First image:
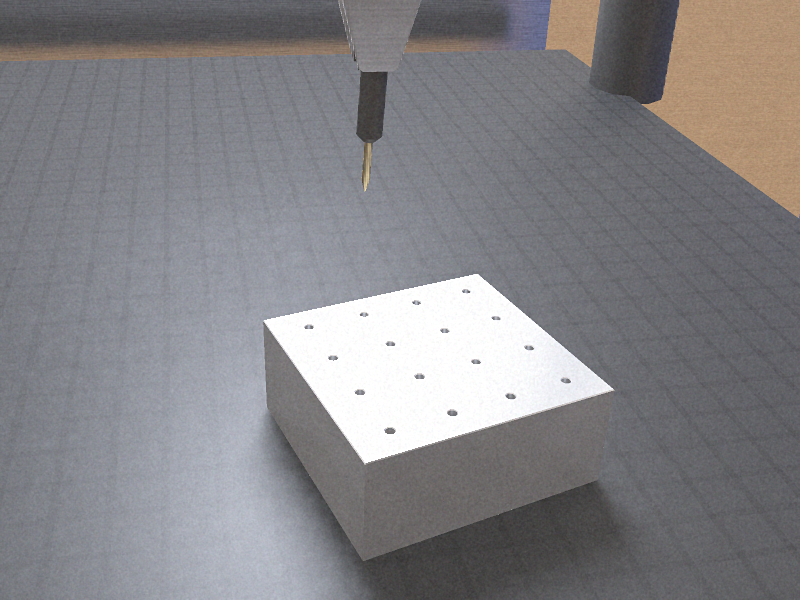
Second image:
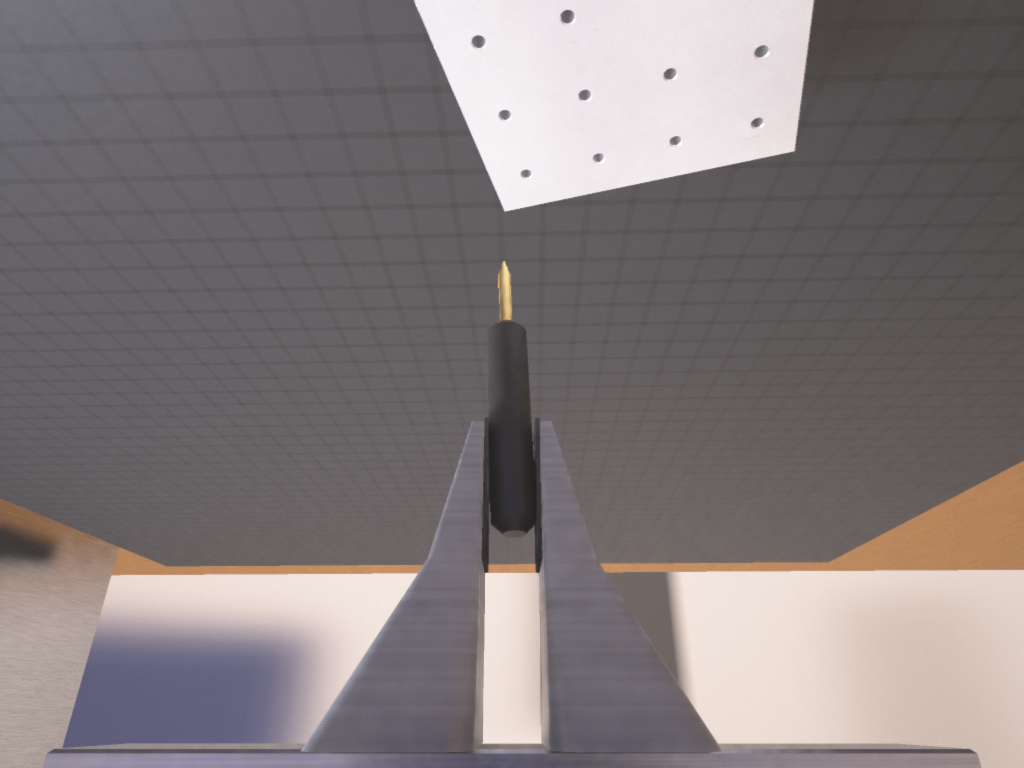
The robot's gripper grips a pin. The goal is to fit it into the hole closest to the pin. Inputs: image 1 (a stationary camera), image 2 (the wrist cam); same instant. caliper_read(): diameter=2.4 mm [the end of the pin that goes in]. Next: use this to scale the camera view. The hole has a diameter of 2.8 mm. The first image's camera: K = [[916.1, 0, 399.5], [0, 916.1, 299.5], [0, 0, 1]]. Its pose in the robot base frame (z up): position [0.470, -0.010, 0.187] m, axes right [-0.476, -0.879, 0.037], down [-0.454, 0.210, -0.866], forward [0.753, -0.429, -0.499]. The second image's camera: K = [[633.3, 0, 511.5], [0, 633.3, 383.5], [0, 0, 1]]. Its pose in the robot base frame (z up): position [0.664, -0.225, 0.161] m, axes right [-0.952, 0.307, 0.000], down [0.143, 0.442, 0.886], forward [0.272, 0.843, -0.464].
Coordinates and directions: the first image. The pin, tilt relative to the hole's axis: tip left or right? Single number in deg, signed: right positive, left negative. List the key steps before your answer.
Tip at (364, 191)
30 mm back along its center line: (372, 95)
If it were straight, that would be at (366, 93)
The difference has a component of 5.9 px right
At about 3.52 px/mm, that's 5.9 / 3.52 = 1.7 mm
Its back end leans asin(1.7 / 30) = 3° that way, so its tip points left
Final answer: -3

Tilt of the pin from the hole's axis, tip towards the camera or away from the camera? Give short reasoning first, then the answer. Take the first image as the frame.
Tip at (364, 191)
30 mm back along its center line: (372, 95)
If it were straight, that would be at (366, 93)
The difference has a component of 0.9 px towards the camera
At about 1.08 px/mm, that's 0.9 / 1.08 = 0.8 mm
Its back end leans asin(0.8 / 30) = 2° that way, so its tip points away from the camera
Final answer: Away

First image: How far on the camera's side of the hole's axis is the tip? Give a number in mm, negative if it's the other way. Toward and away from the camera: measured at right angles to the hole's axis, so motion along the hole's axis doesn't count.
0.0
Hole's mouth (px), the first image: (364, 314)
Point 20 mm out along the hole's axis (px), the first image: (365, 259)
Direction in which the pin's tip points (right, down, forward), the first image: [-0.09, 0.85, 0.52]
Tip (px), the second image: (503, 261)
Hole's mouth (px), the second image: (505, 115)
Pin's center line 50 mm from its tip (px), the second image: (512, 490)
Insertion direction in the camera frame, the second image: [0.00, -0.89, 0.46]
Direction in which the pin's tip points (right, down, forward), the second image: [-0.04, -0.86, 0.51]
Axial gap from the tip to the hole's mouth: 43.1 mm
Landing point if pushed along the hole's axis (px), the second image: (504, 117)
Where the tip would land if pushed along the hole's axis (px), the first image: (362, 314)
